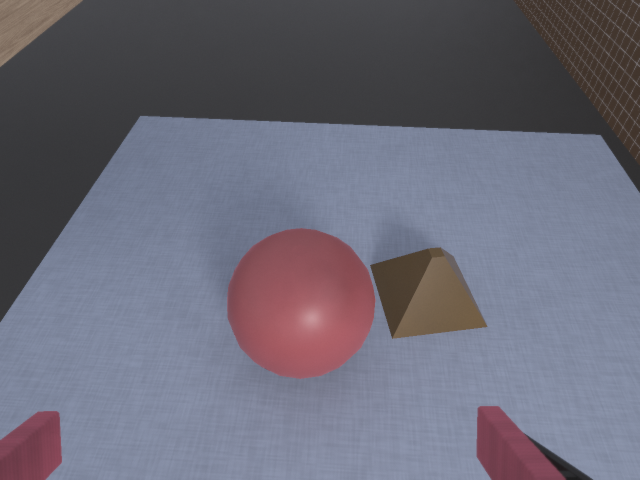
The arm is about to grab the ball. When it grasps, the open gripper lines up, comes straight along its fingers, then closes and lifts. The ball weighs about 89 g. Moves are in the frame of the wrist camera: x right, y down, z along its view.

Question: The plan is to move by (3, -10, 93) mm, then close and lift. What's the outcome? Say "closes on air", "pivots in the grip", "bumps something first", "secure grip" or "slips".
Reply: secure grip
